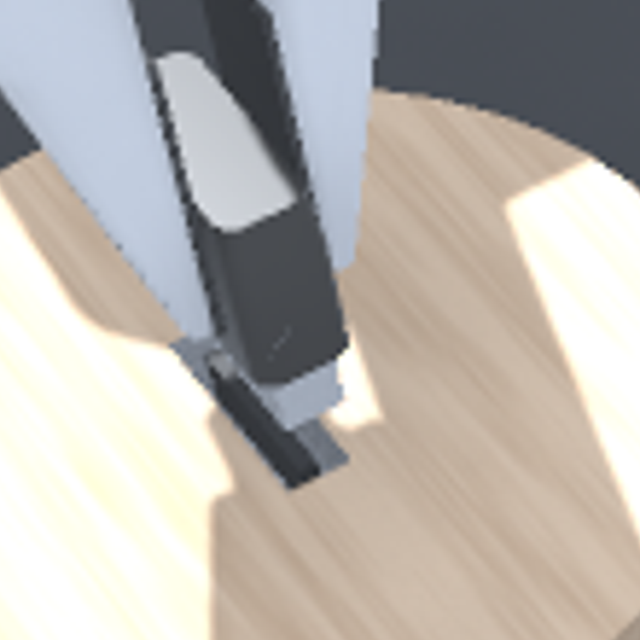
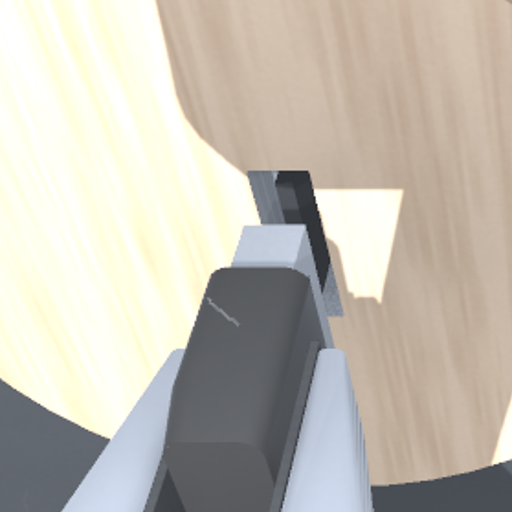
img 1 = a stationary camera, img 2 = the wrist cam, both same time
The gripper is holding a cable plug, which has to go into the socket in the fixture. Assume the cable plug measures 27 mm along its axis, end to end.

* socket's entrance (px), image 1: (258, 402)
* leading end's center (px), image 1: (256, 343)
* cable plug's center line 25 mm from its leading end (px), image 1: (210, 158)
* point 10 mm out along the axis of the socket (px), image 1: (240, 331)
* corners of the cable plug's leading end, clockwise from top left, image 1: (168, 286), (228, 257), (346, 402), (285, 432)
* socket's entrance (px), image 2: (297, 247)
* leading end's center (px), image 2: (294, 299)
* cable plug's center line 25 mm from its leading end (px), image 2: (242, 495)
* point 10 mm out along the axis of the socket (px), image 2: (279, 313)
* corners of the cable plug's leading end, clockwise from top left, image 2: (243, 223), (305, 223), (340, 367), (284, 367)
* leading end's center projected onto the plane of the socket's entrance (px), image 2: (308, 248)
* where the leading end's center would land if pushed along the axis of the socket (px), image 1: (270, 397)
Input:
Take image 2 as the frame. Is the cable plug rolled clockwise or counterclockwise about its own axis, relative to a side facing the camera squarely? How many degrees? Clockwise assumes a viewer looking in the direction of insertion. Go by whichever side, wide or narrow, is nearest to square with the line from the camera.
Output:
counterclockwise, 19°
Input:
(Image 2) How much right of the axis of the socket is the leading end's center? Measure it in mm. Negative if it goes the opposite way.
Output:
1
